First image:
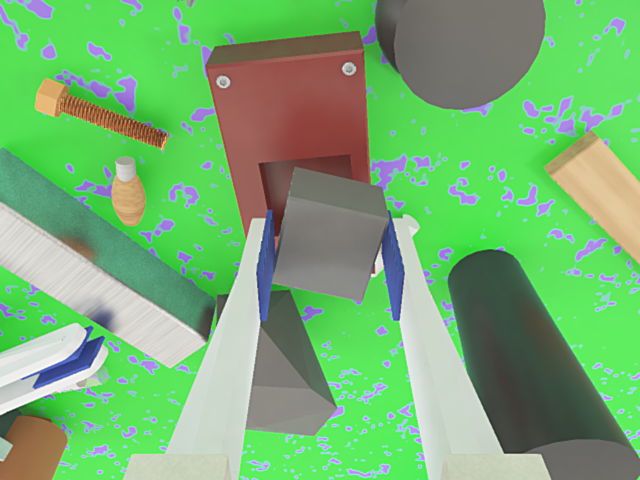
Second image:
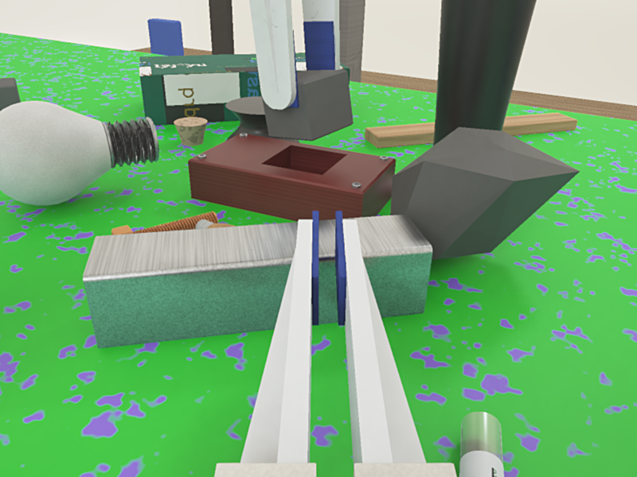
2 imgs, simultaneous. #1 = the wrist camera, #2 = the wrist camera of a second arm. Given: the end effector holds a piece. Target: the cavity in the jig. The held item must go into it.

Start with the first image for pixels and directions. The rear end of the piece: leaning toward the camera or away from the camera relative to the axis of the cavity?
toward
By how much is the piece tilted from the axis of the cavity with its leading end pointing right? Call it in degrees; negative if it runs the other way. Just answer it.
2
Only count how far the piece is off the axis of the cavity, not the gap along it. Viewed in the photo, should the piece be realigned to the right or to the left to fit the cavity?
Left
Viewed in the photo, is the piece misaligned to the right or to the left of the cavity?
Right
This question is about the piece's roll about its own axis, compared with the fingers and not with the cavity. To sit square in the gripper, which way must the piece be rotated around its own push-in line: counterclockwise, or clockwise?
It must be rotated counterclockwise, by 13 degrees.
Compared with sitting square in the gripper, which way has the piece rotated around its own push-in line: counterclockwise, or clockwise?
It has rotated clockwise, by 13 degrees.
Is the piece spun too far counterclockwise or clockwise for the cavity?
Clockwise
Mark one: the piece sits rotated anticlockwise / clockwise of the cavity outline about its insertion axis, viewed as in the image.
clockwise
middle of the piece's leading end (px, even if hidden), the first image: [328, 215]
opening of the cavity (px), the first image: [309, 197]
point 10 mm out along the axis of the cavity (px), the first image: [309, 211]
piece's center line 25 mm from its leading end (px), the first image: [327, 246]
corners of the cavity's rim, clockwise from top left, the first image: [258, 163], [350, 154], [356, 229], [272, 236]
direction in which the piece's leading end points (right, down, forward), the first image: [0.02, -0.45, 0.89]
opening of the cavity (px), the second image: [305, 159]
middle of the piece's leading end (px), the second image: [311, 131]
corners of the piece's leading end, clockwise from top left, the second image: [271, 137], [310, 122], [351, 125], [312, 141]
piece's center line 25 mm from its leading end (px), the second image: [304, 84]
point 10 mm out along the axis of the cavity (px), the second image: [305, 141]
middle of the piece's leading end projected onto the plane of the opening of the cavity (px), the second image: [311, 155]
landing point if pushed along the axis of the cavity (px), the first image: [327, 196]
